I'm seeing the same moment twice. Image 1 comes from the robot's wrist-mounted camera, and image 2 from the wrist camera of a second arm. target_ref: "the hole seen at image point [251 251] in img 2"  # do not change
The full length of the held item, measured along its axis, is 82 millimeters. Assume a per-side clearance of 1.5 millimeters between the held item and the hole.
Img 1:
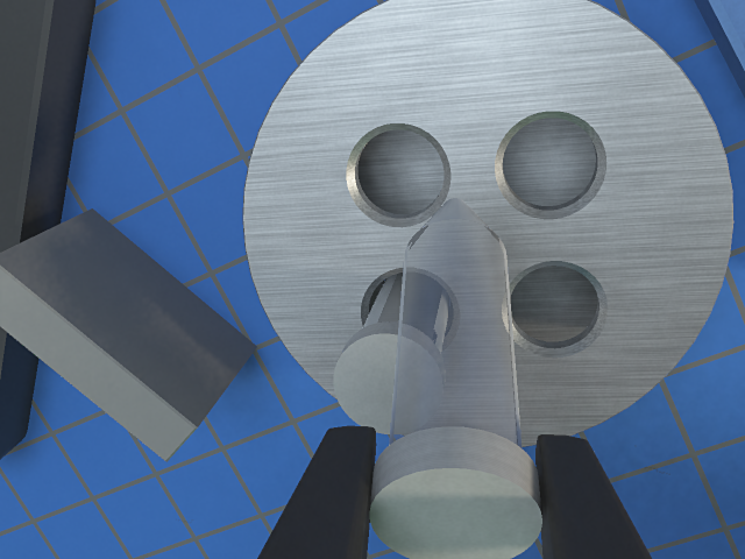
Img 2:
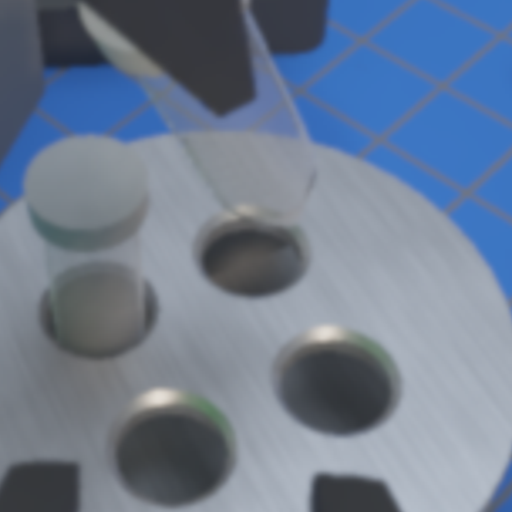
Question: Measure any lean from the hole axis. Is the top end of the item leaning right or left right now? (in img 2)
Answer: Left

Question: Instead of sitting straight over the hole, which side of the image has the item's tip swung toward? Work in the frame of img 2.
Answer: Right

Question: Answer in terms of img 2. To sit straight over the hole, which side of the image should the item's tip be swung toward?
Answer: Left

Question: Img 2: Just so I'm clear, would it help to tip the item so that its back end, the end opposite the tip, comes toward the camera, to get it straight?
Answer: No

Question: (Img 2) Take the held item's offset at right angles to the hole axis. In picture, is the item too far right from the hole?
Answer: Yes

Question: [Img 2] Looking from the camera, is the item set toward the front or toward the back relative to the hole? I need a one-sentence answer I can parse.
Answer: It is set toward the front.

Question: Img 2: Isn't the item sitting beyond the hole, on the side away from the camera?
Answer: No
